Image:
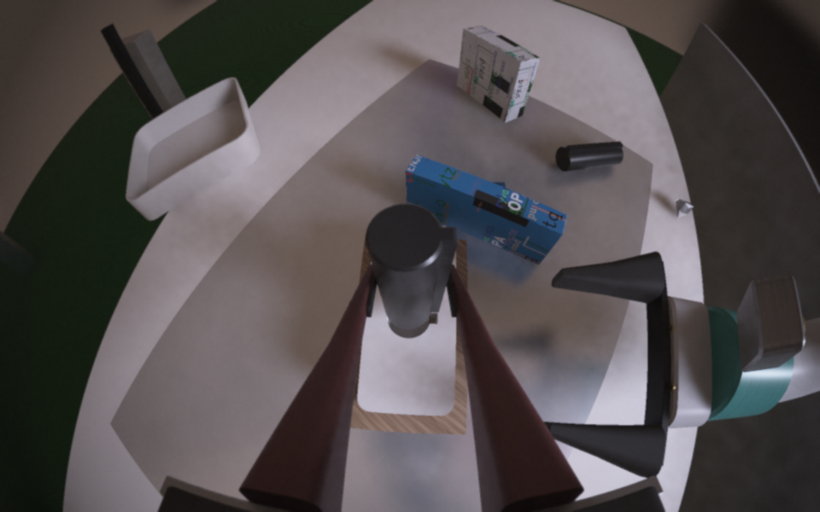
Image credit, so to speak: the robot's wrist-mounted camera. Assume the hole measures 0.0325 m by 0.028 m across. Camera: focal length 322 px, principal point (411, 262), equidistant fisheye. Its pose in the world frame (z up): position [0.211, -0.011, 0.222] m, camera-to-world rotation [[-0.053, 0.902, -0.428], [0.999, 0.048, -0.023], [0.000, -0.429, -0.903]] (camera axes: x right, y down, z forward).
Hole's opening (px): (408, 317)
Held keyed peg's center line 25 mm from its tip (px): (407, 293)
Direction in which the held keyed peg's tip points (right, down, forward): [0.00, 0.42, 0.91]
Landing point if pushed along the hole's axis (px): (408, 314)
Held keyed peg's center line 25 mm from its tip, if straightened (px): (407, 292)
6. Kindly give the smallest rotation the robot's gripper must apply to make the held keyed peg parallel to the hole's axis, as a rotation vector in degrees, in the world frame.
[0, -1, 0]
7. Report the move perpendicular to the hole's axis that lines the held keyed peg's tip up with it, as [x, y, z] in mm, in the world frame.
[1.8, 0.5, 0.0]
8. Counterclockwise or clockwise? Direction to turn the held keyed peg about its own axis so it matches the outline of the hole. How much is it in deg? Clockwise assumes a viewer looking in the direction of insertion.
3° clockwise
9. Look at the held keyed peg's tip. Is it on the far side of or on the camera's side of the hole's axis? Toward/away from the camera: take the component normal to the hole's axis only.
Far side
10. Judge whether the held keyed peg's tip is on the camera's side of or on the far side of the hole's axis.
Far side
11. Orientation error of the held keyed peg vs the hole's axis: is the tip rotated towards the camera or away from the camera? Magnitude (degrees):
1° away
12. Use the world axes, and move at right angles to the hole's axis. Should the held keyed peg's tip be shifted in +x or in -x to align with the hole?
+x
